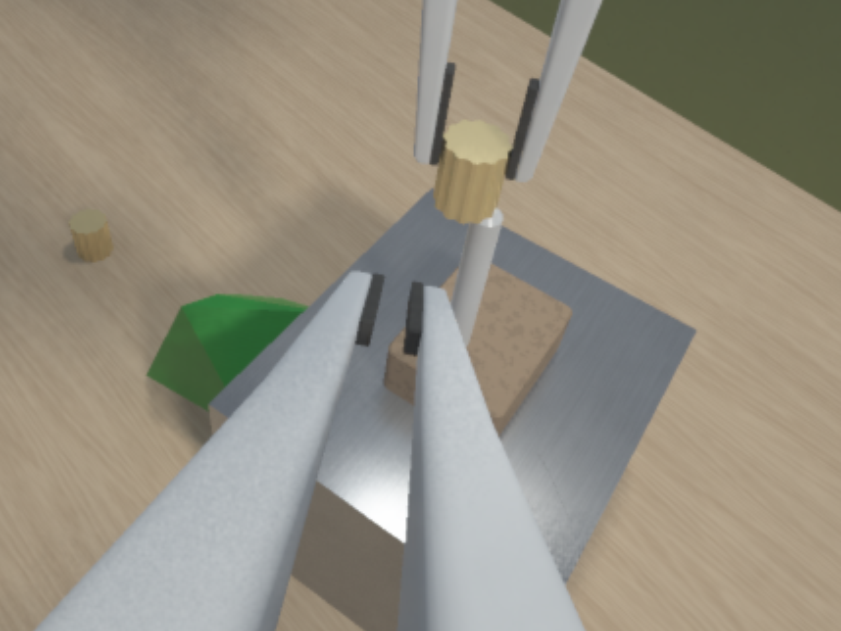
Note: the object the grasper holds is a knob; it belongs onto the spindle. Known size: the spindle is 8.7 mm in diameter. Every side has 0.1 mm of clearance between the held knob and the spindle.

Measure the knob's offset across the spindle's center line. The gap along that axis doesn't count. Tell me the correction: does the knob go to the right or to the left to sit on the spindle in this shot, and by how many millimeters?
To the right, 6.8 millimeters
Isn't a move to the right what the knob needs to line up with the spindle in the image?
Yes
